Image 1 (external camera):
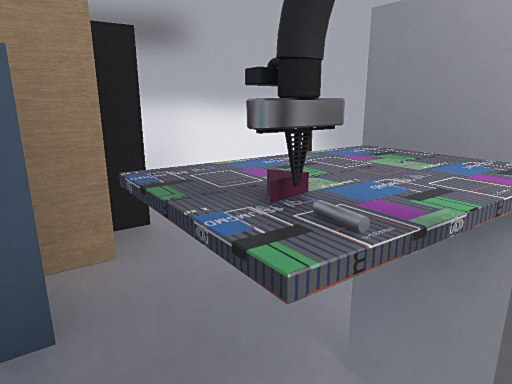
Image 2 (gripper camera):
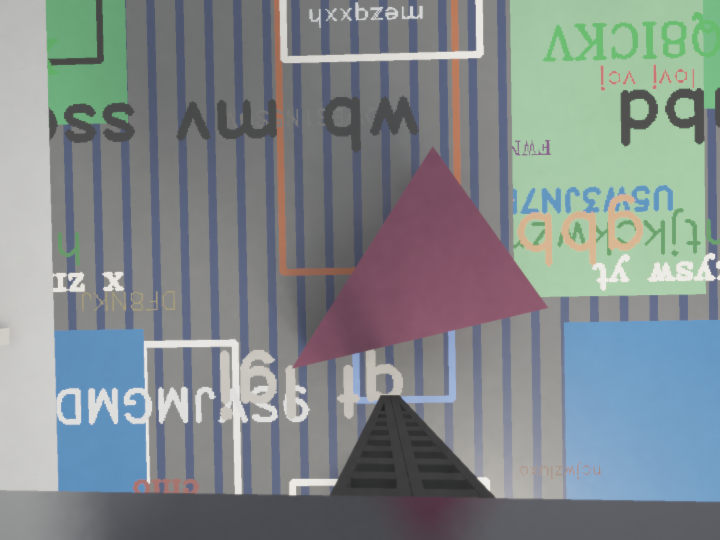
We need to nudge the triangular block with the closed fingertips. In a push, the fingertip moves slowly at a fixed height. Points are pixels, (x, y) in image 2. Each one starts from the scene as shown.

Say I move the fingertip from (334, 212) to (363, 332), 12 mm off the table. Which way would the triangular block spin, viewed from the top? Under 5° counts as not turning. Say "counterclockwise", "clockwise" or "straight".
counterclockwise

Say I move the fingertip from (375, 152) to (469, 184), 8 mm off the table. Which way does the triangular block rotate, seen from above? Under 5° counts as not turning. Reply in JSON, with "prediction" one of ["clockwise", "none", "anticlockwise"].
{"prediction": "clockwise"}

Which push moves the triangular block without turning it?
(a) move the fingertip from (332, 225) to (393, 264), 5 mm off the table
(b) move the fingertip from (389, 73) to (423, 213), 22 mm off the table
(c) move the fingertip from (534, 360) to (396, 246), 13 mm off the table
(a)

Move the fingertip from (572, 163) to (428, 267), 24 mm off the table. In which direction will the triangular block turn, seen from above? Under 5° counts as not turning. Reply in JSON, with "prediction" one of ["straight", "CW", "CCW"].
{"prediction": "straight"}

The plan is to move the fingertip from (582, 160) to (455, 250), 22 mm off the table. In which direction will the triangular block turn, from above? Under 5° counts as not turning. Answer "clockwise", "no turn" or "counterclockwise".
no turn

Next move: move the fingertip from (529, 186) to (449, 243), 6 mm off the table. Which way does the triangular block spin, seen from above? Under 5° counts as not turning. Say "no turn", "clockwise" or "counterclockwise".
no turn

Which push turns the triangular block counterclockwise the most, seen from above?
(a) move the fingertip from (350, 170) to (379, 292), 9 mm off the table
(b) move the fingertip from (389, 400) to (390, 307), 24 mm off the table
(a)

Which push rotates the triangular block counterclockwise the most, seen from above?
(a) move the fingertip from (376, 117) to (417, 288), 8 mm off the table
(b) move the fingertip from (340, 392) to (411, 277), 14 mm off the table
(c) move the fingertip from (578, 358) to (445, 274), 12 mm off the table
(c)
